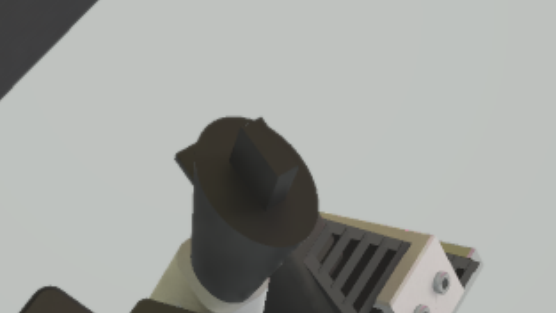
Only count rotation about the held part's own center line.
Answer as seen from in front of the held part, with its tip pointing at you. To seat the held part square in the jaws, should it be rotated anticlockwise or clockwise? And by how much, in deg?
anticlockwise, 23 deg

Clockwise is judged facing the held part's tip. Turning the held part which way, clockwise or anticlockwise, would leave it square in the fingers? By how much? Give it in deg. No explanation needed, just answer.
anticlockwise, 23 deg

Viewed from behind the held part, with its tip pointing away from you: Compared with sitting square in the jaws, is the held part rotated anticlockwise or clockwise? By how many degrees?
anticlockwise, 23 deg

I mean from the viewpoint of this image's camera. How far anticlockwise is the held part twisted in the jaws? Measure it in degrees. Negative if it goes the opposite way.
-23

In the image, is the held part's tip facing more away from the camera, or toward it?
toward
